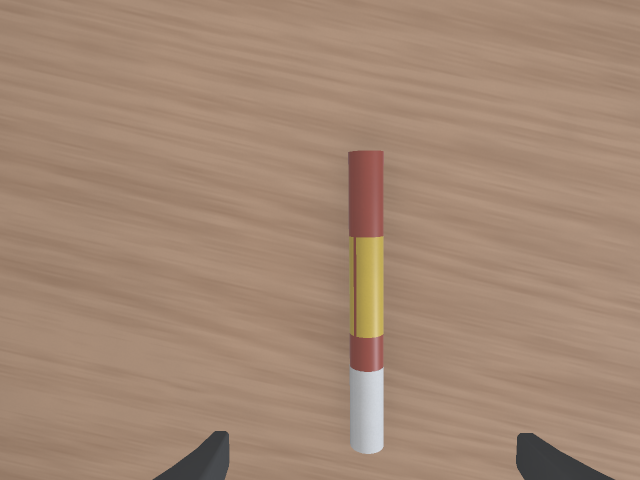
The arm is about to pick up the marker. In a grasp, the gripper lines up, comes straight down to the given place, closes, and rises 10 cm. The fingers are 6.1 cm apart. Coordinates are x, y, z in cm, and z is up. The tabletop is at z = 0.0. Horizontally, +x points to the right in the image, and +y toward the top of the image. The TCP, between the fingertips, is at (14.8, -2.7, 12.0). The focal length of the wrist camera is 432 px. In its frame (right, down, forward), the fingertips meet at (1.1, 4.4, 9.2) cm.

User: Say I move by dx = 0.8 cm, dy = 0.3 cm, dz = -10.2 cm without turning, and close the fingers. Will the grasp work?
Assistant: No.
